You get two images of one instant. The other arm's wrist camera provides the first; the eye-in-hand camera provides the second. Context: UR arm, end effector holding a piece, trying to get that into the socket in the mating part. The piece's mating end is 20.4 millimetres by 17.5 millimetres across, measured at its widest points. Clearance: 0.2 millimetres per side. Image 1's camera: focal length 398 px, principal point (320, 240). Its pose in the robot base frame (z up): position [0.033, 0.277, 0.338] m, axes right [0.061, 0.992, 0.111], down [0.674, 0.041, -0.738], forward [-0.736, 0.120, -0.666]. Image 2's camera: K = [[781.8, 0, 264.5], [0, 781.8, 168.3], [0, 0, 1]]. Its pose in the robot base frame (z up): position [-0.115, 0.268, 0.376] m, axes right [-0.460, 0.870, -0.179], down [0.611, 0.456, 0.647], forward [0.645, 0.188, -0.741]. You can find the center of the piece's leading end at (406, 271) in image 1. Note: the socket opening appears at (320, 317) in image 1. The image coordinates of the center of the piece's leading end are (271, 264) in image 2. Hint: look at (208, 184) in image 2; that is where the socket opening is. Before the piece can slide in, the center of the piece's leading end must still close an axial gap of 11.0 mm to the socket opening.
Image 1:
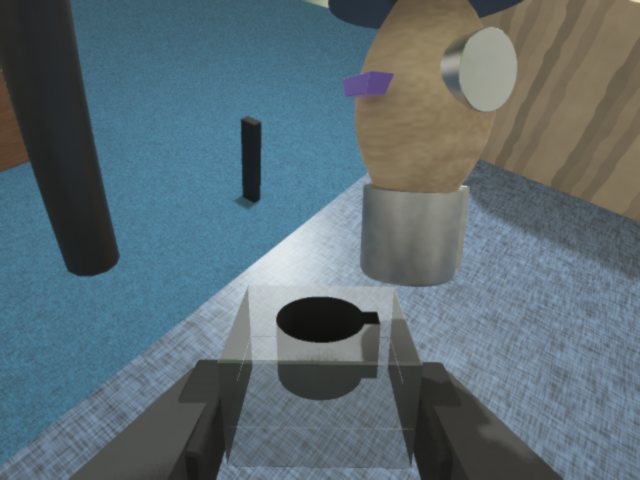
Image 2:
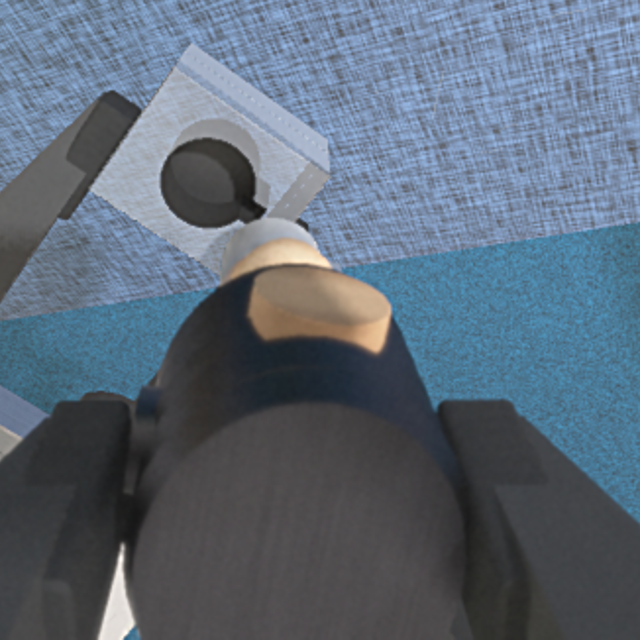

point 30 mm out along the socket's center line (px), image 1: (322, 168)
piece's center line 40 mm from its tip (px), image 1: (423, 40)
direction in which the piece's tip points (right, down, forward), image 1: [-0.02, 0.97, 0.23]
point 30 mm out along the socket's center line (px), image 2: (184, 254)
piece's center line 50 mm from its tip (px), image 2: (285, 426)
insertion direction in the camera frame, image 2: [0.05, -0.33, 0.94]
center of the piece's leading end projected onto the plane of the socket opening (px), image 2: (273, 238)
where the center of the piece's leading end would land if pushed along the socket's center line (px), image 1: (401, 322)
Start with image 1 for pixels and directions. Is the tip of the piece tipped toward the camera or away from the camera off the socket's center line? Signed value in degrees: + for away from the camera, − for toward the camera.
-6
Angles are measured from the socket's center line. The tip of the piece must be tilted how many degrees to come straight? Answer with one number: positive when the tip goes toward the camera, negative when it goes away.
-6°
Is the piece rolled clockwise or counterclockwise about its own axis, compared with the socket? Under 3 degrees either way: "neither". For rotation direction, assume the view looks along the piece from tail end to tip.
counterclockwise
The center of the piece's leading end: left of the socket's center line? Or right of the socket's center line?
right
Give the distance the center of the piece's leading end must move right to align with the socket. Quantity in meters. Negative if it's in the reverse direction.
-0.016
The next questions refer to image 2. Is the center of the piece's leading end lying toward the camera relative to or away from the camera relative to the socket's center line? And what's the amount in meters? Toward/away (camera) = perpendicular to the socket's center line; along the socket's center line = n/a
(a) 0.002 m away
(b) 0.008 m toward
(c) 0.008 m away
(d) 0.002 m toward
c
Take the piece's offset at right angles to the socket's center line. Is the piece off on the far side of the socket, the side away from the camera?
Yes
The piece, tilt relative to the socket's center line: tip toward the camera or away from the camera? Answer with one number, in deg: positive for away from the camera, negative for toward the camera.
+6
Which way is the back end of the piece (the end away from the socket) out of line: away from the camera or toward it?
Toward it
